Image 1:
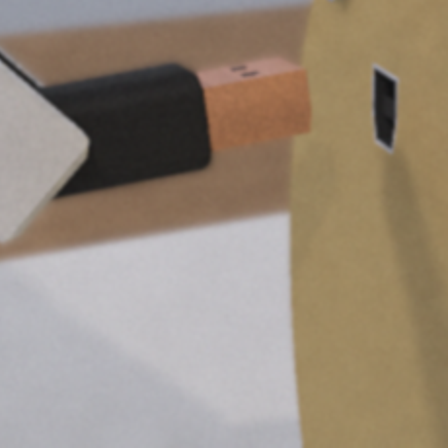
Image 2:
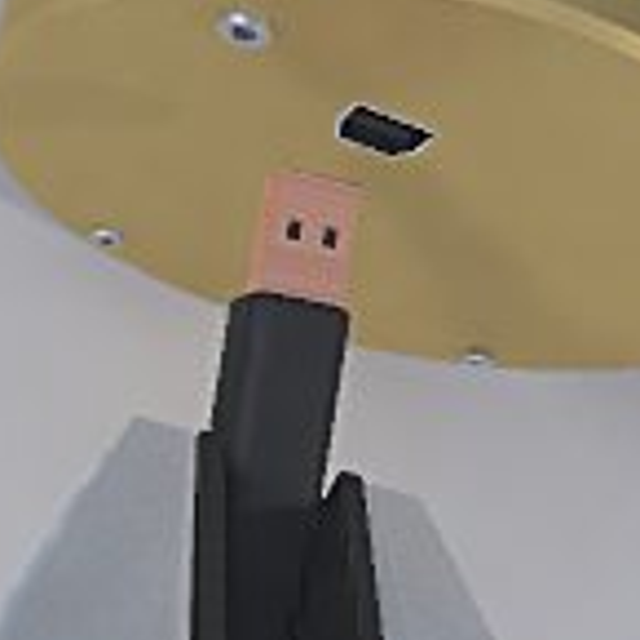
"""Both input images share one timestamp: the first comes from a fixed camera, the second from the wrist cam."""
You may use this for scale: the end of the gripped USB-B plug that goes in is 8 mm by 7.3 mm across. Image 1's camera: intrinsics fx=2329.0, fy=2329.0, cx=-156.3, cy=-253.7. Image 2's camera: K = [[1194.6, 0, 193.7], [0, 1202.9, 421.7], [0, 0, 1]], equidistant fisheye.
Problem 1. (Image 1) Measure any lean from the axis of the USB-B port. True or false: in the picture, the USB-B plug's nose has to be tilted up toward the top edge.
False
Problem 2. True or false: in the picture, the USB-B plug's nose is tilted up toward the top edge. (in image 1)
True
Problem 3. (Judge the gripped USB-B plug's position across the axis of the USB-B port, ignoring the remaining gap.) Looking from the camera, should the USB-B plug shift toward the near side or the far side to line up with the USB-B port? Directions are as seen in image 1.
Near side
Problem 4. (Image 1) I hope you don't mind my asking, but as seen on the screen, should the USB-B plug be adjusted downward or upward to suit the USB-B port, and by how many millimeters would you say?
Downward, 1.6 mm
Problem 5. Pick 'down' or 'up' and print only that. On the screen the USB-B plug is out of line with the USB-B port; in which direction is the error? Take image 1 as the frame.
up
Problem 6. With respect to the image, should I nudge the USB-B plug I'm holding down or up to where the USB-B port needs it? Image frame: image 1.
down
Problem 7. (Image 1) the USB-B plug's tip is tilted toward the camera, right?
no
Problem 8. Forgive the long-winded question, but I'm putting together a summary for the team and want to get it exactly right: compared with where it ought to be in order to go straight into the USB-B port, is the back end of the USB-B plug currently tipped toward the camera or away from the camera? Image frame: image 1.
Toward
